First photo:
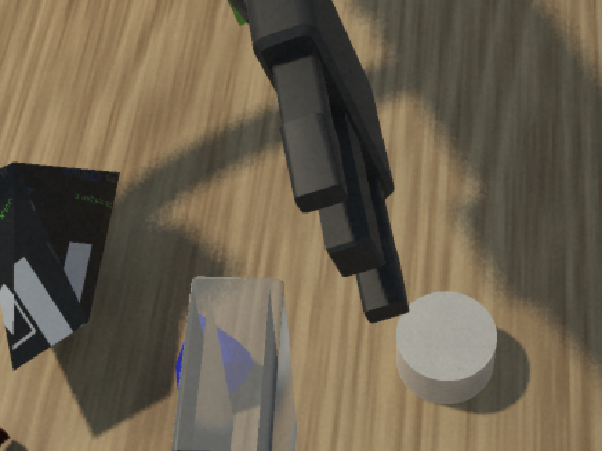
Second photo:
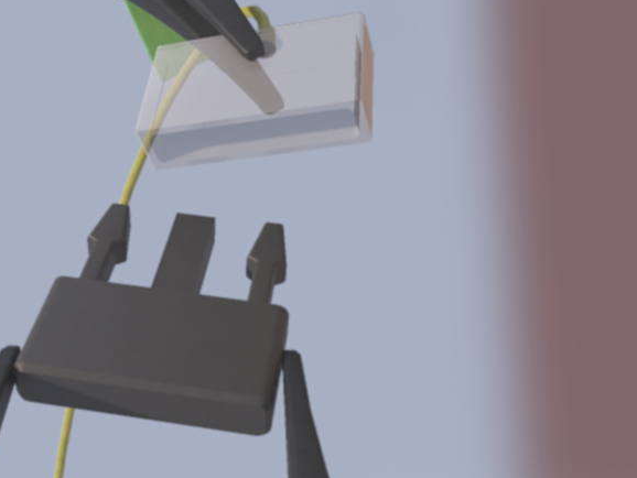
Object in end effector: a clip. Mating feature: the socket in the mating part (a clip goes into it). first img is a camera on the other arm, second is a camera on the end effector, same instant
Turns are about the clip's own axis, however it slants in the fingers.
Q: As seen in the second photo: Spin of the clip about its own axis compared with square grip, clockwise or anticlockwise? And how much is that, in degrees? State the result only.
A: 1° clockwise
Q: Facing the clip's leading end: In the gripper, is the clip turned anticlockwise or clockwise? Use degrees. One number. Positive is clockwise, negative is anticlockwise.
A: -1
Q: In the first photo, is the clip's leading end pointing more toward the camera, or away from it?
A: Toward
